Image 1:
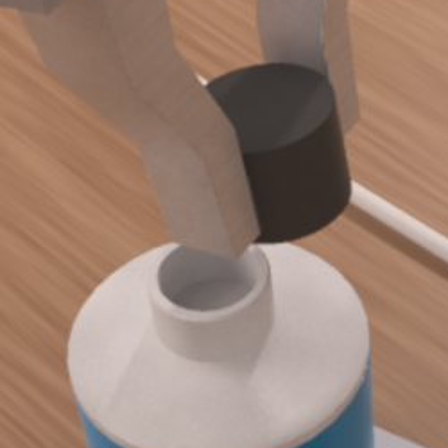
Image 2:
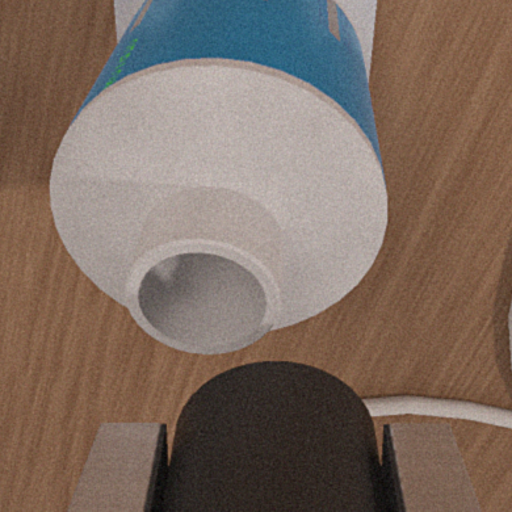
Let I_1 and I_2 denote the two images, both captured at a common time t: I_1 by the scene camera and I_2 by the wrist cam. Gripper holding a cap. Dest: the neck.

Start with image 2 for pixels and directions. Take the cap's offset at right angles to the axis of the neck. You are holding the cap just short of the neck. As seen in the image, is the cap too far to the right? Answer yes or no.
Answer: Yes
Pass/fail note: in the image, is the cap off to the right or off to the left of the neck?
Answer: Off to the right
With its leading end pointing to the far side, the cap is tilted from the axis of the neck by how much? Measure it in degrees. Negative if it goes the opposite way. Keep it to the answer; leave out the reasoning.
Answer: 9
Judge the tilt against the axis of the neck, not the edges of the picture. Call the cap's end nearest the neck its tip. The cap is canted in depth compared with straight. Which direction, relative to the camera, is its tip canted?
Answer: Away from the camera
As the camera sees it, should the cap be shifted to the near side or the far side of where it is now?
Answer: the near side
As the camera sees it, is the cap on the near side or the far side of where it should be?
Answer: the far side
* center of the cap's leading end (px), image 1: (279, 198)
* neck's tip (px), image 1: (208, 273)
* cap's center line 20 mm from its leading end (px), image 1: (261, 122)
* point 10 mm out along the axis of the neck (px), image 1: (203, 241)
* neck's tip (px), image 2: (202, 301)
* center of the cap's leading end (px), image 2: (275, 441)
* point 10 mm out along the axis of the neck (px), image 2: (193, 351)
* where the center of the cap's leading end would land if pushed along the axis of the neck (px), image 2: (278, 350)
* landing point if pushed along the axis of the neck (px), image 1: (284, 251)
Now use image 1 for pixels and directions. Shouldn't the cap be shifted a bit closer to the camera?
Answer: Yes
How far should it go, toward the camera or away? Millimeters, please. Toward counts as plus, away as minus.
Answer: +4 mm
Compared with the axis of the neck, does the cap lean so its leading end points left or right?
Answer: right
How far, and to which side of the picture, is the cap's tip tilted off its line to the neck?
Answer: 5° to the right
